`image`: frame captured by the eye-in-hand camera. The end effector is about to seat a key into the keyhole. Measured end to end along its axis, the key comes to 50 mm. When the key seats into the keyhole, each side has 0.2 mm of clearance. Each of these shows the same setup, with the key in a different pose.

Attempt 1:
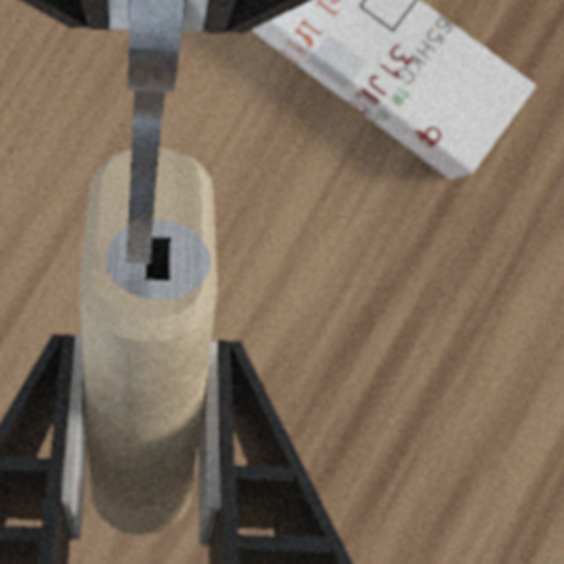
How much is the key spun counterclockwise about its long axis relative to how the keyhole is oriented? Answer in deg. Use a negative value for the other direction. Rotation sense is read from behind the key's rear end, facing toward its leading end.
0.0
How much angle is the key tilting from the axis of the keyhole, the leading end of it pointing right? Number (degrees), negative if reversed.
-1.7
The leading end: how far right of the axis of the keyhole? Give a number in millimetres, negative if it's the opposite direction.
-2
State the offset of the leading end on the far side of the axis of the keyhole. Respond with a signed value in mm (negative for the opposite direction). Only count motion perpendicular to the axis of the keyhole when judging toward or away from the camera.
-2
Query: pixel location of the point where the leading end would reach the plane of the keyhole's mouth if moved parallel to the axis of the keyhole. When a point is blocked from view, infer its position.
(137,270)

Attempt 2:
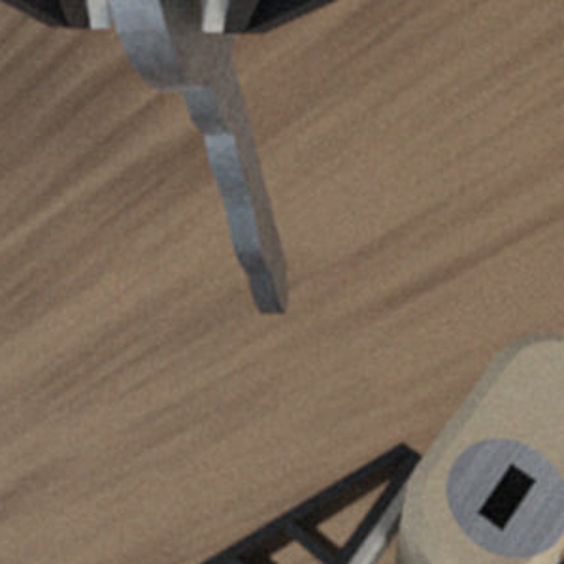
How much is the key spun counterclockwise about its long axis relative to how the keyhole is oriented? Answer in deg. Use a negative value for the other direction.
30.4
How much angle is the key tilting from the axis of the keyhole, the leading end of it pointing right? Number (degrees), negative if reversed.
8.8
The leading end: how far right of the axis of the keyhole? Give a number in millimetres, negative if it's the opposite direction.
-25
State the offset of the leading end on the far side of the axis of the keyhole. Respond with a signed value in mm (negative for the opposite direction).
11
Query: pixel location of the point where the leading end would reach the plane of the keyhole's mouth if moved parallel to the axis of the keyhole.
(288,365)

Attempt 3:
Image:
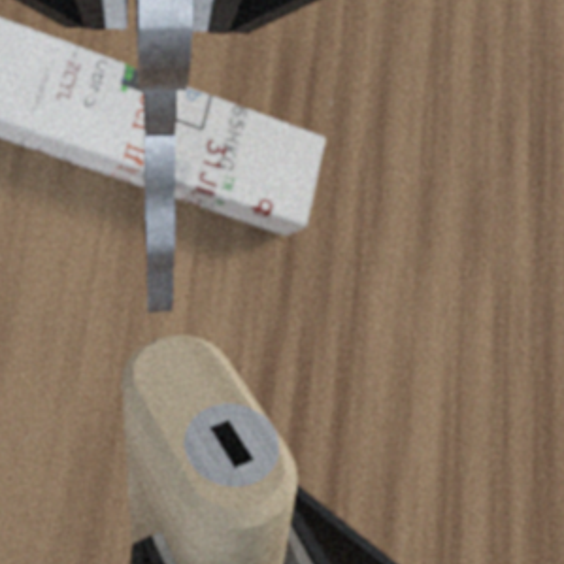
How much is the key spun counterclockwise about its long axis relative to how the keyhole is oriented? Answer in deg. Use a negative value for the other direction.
-22.7
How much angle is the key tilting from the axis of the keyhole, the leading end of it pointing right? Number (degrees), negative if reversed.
-0.5
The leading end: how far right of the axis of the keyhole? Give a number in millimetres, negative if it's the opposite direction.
-9
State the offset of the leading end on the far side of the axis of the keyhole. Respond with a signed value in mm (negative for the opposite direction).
-3
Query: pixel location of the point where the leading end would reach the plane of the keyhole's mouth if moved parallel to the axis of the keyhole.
(161,457)

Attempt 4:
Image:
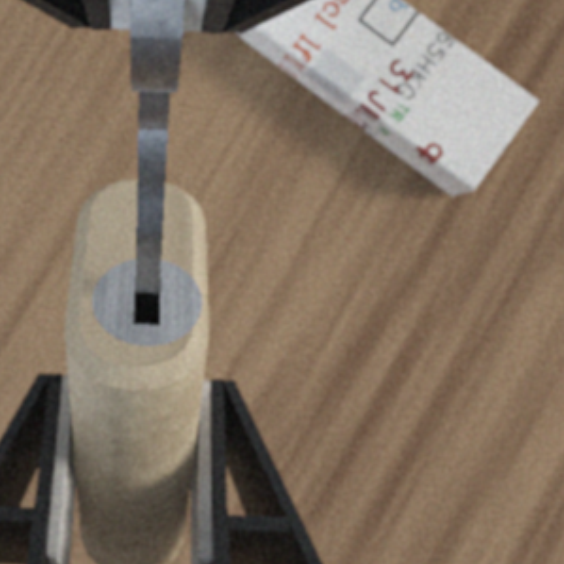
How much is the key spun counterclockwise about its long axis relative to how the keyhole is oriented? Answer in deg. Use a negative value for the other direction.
0.0
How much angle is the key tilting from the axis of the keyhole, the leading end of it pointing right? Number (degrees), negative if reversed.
0.0
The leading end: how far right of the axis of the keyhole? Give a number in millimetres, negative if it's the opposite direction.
0
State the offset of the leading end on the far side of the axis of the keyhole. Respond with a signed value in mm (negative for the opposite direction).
0
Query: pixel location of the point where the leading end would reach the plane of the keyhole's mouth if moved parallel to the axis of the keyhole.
(147,300)

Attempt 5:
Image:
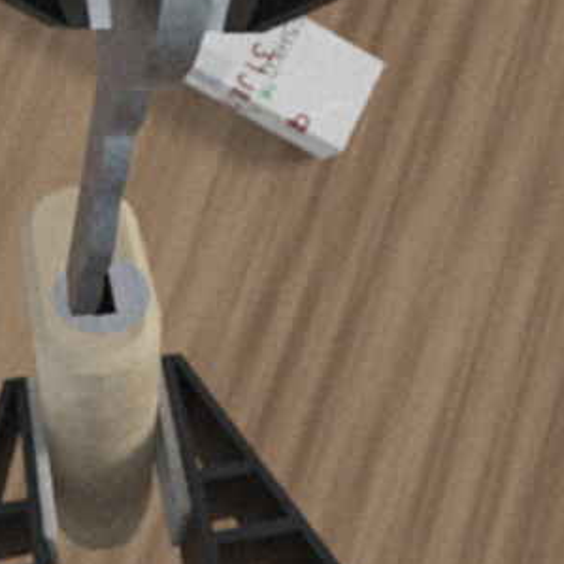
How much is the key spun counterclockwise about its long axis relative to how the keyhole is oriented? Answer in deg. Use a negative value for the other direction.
4.1
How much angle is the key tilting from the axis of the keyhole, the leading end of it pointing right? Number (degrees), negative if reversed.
-9.3
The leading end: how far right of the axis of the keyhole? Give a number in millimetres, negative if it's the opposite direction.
-2
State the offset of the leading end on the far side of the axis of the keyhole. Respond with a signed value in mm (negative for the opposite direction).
-12
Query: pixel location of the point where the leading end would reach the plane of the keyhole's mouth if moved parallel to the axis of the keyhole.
(84,373)

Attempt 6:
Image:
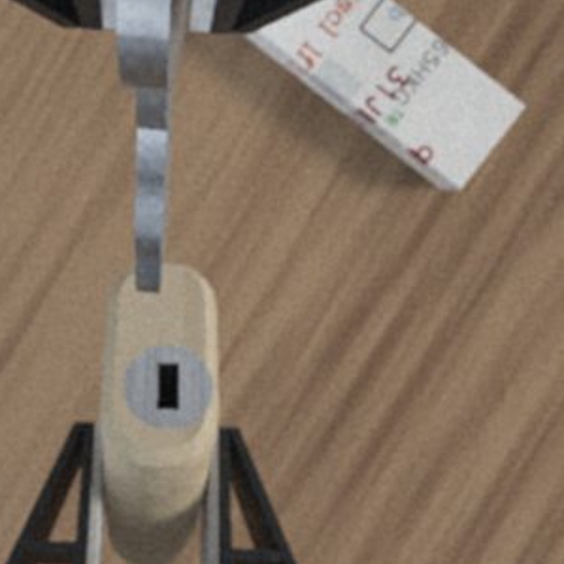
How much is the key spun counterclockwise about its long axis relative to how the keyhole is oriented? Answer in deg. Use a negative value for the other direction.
-6.5
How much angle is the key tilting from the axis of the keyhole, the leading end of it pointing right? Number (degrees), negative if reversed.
0.5
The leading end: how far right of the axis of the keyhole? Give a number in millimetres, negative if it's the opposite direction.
-3
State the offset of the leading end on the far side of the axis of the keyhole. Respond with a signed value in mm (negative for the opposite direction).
-1
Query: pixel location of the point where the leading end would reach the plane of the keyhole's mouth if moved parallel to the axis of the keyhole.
(144,392)

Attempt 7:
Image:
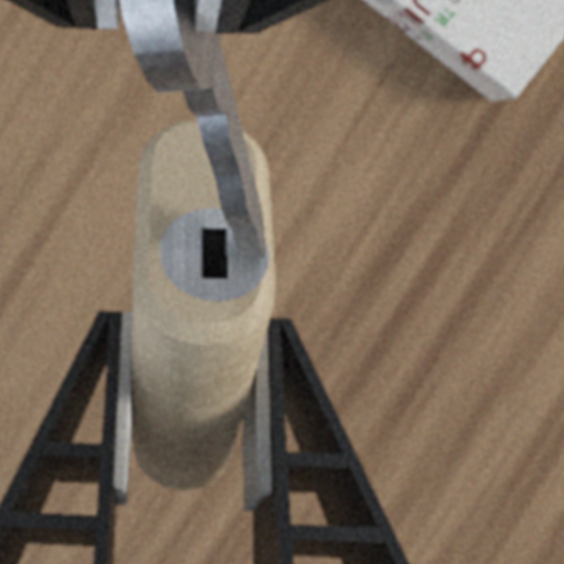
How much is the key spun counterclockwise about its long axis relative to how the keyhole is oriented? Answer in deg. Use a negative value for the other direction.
-5.4
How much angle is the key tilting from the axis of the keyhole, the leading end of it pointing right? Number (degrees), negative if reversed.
15.8
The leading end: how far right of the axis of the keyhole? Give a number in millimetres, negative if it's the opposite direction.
4
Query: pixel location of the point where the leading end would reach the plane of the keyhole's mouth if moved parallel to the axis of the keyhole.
(253,254)

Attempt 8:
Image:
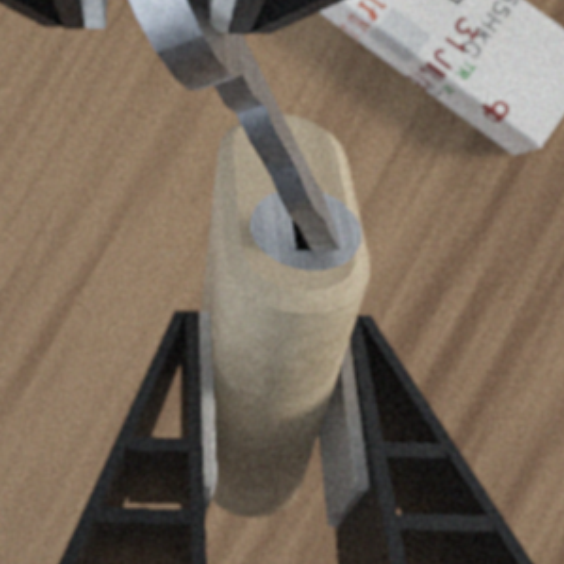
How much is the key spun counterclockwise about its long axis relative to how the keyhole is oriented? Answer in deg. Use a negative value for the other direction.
-0.8
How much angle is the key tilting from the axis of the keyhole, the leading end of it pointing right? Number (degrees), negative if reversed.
24.8
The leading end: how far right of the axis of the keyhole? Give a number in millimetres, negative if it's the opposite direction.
3
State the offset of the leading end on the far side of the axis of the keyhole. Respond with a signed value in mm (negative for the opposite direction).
-3
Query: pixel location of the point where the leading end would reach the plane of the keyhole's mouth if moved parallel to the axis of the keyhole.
(326,250)
